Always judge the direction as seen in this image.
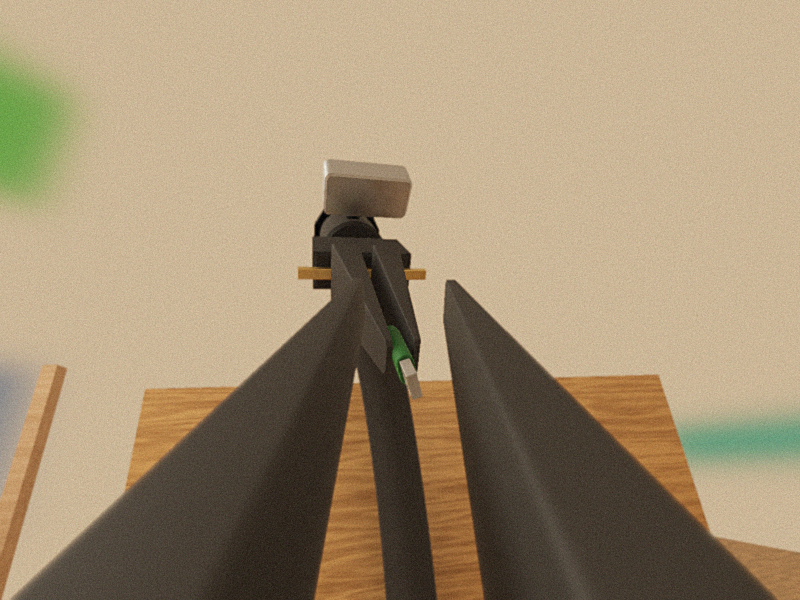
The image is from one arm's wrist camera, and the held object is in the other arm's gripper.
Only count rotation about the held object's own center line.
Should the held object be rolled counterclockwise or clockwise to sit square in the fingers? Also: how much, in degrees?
Clockwise, 18°
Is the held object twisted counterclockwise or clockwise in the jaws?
Counterclockwise
